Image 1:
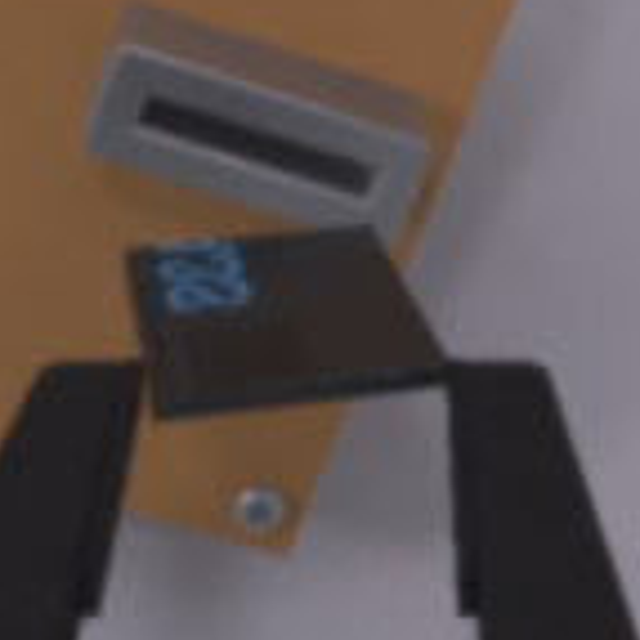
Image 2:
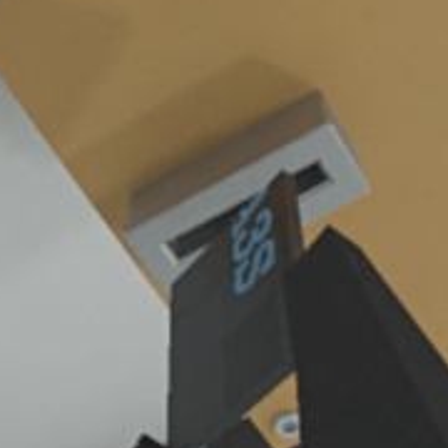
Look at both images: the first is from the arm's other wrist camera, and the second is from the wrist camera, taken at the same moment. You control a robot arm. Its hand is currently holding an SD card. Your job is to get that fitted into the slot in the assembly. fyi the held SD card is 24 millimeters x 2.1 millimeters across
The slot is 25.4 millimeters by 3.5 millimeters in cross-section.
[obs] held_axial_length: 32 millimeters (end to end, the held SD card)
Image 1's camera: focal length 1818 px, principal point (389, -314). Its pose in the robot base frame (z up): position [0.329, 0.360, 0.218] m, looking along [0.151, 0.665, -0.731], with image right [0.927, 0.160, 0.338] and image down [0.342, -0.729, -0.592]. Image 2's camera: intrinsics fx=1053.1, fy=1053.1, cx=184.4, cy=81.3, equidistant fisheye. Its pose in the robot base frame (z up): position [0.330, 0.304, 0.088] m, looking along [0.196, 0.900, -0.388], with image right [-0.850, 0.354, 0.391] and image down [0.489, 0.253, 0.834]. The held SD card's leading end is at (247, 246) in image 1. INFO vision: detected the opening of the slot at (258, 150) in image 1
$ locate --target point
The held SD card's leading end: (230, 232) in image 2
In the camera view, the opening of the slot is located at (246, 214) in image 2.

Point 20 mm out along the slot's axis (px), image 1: (264, 242)
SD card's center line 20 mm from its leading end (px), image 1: (281, 331)
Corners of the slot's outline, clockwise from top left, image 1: (147, 97), (379, 172), (367, 202), (135, 127)
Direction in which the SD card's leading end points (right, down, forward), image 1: [-0.22, -0.06, 0.97]
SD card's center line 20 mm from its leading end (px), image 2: (235, 336)
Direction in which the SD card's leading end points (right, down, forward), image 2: [0.01, -0.49, 0.87]
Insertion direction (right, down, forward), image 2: [0.02, -0.35, 0.94]
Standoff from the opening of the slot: 0.0121 m
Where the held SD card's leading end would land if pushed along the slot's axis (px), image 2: (228, 191)
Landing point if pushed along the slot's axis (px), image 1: (245, 190)
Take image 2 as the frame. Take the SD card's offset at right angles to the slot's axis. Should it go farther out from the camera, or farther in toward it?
Farther out from the camera, 3.9 mm.
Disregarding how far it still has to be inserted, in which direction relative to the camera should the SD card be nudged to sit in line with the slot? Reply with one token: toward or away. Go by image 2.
away
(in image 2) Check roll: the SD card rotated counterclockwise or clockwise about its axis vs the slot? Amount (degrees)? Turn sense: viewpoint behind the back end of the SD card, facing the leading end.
Counterclockwise, 21.5°
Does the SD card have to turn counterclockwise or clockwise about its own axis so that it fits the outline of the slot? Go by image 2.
Clockwise
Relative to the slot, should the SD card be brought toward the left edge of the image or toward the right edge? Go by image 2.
It should be brought toward the right edge.
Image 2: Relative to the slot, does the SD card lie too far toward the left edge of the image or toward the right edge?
It lies too far toward the left edge.
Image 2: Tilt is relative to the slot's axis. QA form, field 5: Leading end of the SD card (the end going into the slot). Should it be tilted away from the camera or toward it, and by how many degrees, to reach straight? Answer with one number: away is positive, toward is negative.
9.4°
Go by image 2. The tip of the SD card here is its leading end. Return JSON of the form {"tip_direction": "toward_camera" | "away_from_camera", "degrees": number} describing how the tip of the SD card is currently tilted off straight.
{"tip_direction": "toward_camera", "degrees": 9.4}
